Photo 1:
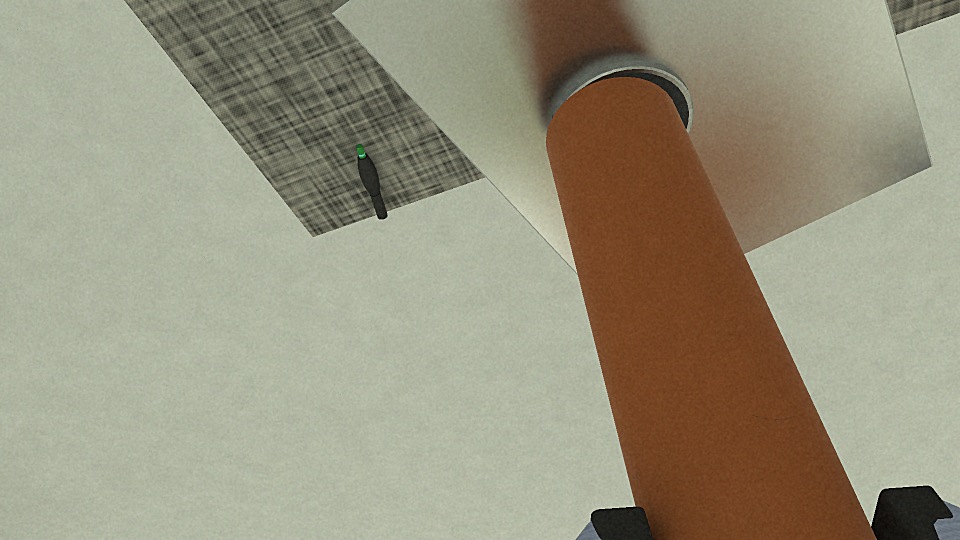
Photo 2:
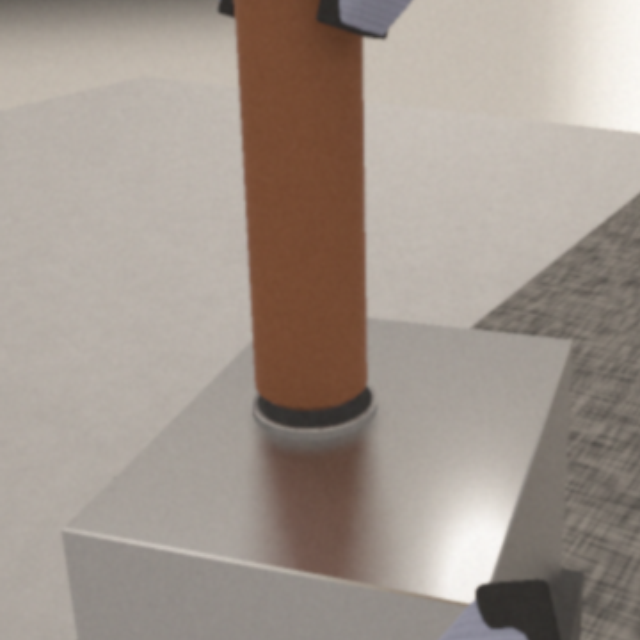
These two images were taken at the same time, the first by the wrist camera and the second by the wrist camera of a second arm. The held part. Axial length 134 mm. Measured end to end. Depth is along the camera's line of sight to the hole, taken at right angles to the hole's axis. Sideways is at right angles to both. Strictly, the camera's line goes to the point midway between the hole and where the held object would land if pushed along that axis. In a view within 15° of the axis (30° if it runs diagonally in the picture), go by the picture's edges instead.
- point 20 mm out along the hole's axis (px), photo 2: [311, 329]
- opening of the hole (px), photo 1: [622, 129]
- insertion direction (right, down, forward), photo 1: [-0.10, -0.74, 0.67]
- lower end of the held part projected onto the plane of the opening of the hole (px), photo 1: [608, 125]
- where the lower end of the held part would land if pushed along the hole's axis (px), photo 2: [311, 392]
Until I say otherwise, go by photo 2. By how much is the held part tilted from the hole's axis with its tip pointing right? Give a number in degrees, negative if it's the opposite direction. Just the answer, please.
-1
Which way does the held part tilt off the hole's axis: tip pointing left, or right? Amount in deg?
left, 1°
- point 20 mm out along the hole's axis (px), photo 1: [643, 187]
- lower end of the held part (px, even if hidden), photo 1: [609, 129]
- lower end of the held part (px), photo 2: [311, 387]
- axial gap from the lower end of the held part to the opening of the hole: 1 mm
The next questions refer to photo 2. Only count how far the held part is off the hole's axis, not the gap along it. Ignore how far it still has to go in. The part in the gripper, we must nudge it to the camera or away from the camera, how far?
To the camera, 4 mm.
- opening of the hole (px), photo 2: [315, 398]
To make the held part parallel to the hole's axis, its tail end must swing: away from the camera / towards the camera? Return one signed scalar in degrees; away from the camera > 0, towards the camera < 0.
0
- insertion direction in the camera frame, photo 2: [0.02, 0.94, 0.34]
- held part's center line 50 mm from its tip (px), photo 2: [305, 207]
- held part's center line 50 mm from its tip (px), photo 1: [668, 295]
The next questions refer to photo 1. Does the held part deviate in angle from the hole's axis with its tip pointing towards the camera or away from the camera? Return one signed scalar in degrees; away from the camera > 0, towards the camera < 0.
1
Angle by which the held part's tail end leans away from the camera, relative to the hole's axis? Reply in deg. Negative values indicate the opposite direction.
-1
